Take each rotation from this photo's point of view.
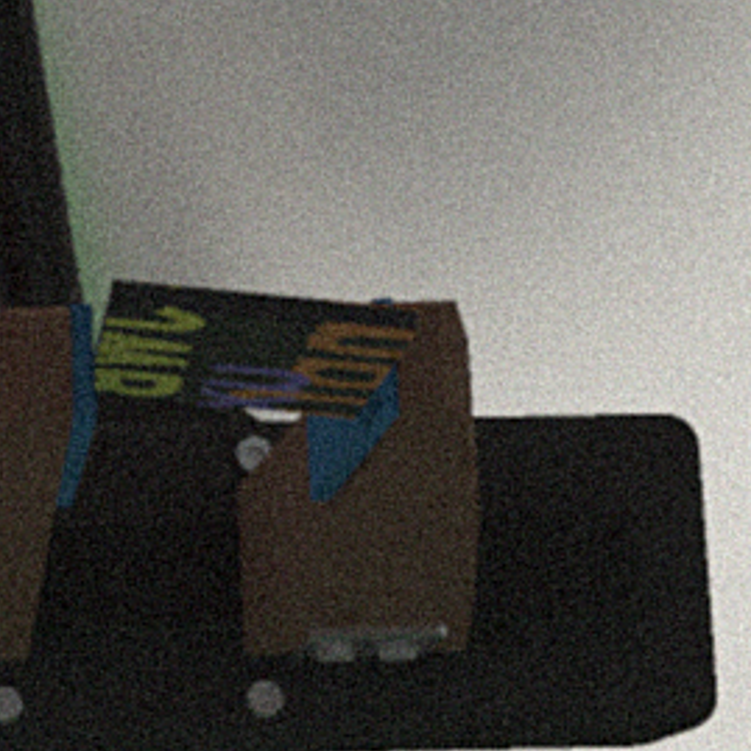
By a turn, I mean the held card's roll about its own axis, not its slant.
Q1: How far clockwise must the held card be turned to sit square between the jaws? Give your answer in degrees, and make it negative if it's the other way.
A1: -7
